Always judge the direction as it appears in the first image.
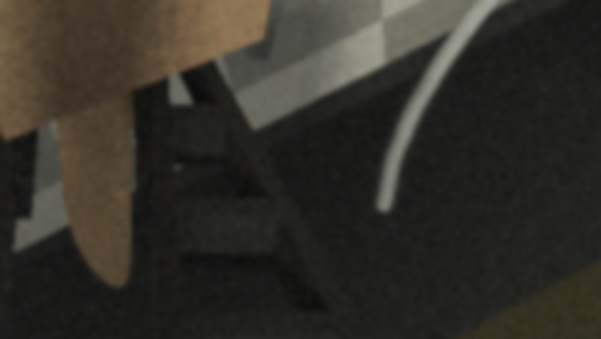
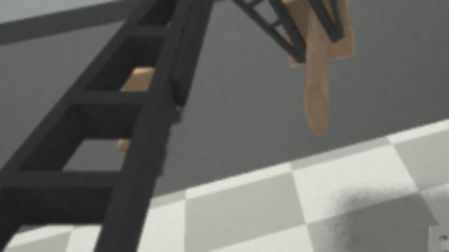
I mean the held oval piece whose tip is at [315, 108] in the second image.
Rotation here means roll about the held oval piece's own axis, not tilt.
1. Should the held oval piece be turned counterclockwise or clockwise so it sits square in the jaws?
clockwise
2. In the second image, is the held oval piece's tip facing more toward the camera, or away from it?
toward
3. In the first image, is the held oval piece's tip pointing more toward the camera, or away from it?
away
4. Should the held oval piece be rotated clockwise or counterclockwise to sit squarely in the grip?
clockwise
